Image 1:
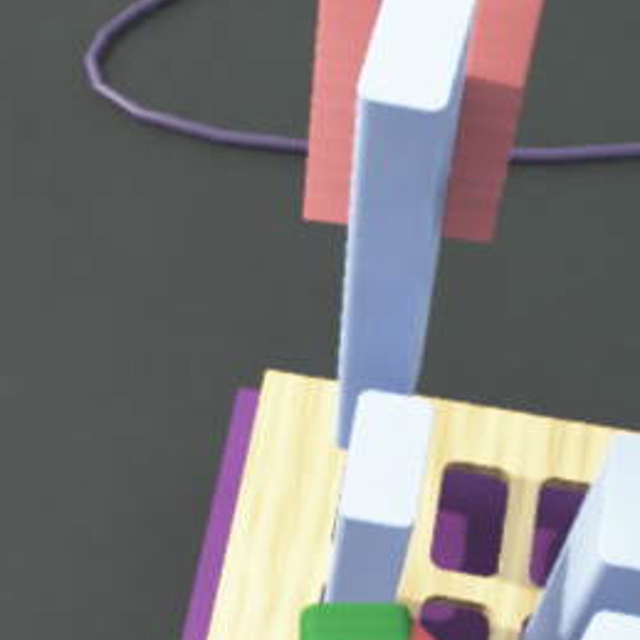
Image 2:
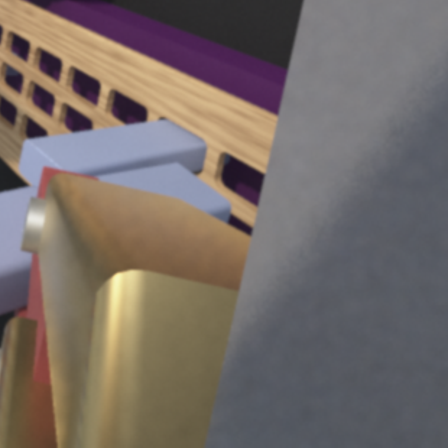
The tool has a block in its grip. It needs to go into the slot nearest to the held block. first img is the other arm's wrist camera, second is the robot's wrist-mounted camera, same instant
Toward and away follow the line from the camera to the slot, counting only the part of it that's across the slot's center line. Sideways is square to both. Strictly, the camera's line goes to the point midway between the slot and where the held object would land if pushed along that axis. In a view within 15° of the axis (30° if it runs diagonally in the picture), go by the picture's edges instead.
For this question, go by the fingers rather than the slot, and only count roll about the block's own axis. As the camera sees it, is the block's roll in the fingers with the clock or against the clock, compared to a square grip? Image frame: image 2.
with the clock
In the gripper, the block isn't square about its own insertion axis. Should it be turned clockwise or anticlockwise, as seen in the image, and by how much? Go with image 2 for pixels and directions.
anticlockwise, 5°
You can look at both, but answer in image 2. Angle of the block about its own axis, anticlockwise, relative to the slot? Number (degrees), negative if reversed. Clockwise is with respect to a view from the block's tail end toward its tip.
-4
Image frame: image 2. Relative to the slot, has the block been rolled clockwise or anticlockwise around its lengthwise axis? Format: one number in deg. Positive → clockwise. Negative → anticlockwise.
4
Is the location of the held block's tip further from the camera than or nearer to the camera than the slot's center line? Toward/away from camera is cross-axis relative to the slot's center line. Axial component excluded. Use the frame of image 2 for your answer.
Nearer
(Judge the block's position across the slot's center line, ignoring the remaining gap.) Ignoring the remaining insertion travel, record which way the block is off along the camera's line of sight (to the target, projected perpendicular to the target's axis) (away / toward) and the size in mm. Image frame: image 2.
Toward, 3 mm
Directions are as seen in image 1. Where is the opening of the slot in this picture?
[374, 500]
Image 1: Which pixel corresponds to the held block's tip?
[377, 402]
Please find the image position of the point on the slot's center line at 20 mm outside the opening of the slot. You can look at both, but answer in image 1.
[388, 430]
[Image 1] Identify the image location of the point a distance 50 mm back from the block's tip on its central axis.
[406, 150]
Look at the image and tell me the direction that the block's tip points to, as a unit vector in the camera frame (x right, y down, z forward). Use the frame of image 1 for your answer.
[0.04, 0.43, 0.90]
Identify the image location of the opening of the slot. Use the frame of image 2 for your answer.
[246, 185]
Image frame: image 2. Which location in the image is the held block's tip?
[197, 198]
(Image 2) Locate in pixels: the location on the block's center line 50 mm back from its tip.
[16, 243]
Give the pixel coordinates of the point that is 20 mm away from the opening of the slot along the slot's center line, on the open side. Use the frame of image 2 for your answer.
[200, 199]
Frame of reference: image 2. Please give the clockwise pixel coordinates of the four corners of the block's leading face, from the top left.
[174, 159], [233, 203], [222, 241], [164, 193]
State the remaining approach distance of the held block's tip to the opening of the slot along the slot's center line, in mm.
24 mm
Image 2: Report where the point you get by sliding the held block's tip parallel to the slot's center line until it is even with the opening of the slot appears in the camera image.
[253, 180]
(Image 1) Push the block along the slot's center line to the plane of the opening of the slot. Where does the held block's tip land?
[361, 489]
